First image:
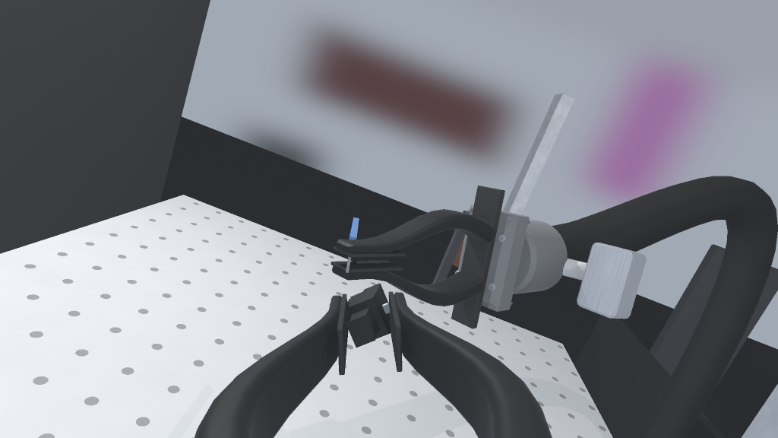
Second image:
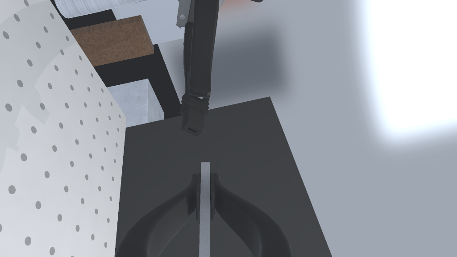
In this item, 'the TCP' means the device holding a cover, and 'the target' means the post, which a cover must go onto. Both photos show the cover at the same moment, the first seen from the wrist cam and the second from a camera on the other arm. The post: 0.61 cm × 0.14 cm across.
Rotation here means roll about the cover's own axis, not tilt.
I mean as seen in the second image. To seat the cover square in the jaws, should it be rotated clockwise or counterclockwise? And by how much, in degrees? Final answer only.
21° counterclockwise
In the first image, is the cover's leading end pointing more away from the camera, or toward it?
Away
